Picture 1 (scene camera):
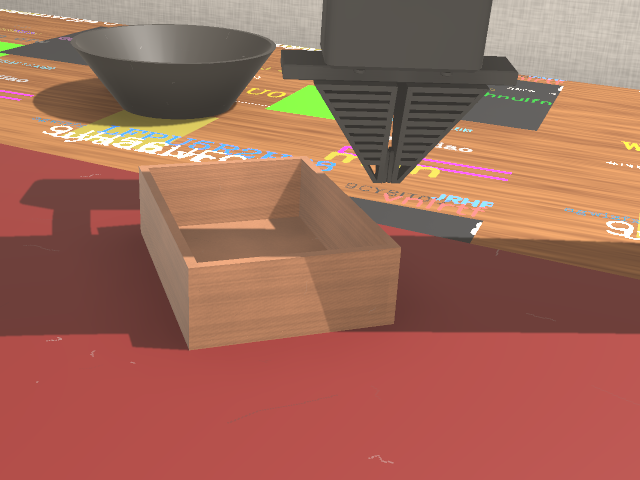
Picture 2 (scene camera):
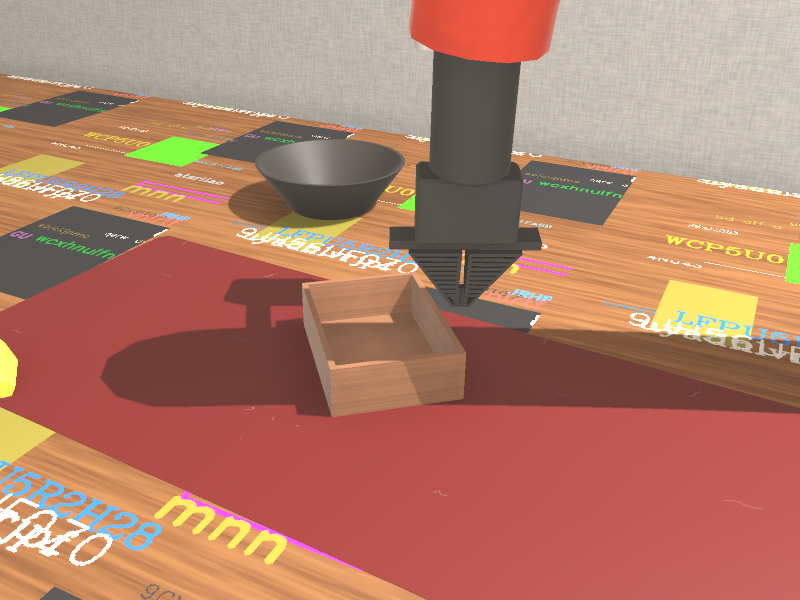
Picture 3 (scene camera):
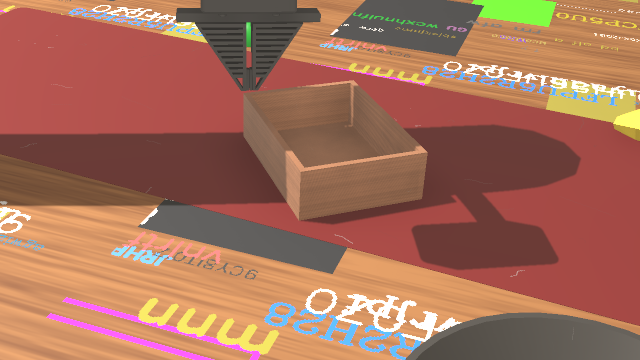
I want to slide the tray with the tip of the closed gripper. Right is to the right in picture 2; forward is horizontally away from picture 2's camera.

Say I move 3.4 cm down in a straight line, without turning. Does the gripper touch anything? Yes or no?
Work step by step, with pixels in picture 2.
Path of the gripper's tip: (459, 304) to (457, 348)
Height above the table: 5.2 cm to 1.8 cm
After 1.8 cm, a finger hits the tray at (451, 329).
Answer: Yes
